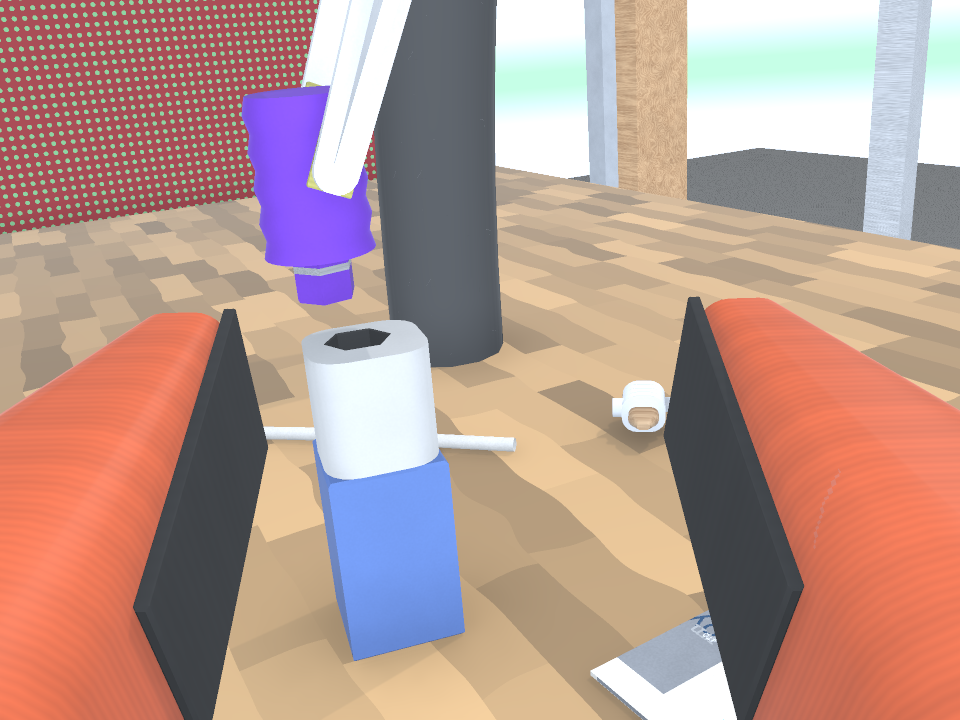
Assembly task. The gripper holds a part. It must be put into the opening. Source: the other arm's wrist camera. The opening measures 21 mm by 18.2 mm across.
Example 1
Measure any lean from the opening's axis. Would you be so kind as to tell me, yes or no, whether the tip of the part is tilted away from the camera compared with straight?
Yes
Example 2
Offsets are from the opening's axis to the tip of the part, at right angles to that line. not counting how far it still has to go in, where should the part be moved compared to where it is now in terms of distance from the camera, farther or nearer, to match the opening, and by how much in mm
nearer, 10 mm
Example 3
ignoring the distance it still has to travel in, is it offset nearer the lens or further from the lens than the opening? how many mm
further from the lens, 10 mm
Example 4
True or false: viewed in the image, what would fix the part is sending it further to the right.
True
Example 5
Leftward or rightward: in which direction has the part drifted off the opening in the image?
Leftward
